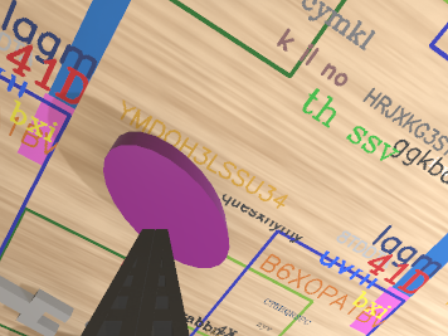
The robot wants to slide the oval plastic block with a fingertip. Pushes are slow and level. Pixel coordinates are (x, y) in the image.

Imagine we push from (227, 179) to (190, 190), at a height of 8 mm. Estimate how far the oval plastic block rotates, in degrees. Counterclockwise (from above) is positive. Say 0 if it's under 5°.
0

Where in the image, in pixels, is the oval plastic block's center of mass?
(169, 200)

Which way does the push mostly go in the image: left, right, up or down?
left
